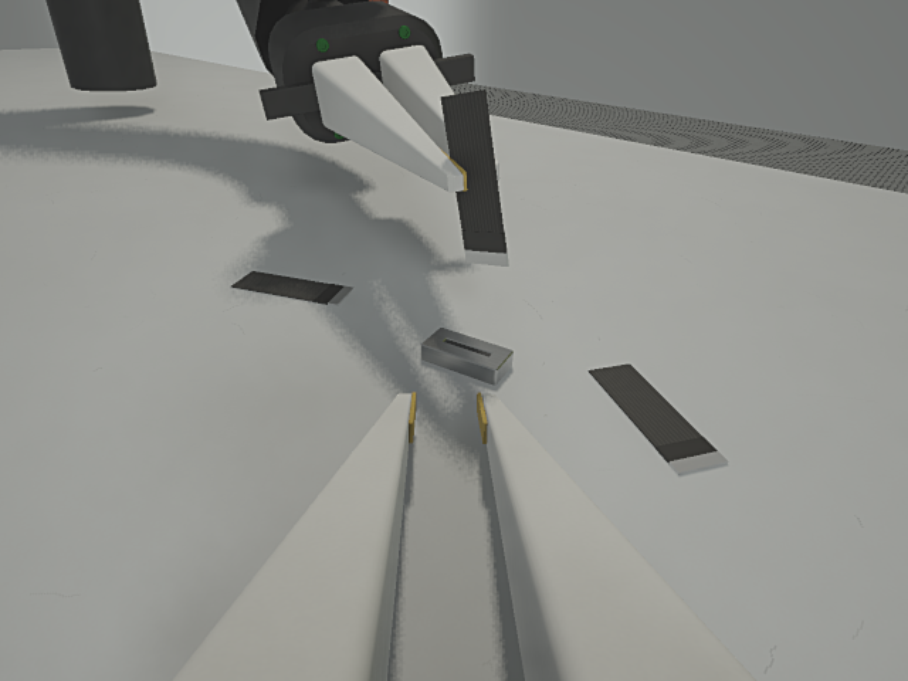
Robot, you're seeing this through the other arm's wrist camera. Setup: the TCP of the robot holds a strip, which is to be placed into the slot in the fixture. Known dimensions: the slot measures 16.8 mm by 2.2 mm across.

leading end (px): x=487, y=264
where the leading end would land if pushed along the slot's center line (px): x=480, y=350
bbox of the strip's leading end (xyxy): [466, 261, 509, 267]
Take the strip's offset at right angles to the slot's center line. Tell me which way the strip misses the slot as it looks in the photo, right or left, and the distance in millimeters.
Right, 4.6 millimeters
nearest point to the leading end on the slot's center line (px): x=471, y=261
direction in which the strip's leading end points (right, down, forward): [0.17, 0.90, 0.40]
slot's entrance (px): x=467, y=347
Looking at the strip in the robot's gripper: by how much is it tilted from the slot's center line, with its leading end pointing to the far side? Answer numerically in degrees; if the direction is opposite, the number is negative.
-6
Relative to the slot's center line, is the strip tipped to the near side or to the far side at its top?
far side
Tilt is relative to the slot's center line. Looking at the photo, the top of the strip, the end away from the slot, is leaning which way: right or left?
left
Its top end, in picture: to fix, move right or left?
right
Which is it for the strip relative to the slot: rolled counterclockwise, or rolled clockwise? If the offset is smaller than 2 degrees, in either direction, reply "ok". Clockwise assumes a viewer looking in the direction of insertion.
clockwise
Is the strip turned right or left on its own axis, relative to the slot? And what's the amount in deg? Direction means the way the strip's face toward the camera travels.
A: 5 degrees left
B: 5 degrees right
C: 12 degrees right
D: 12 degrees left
D
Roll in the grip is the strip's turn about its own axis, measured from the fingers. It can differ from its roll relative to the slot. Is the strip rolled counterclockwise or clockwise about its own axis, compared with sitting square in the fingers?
counterclockwise
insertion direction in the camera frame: [-0.03, 0.85, 0.52]
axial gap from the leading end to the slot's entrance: 30.5 mm
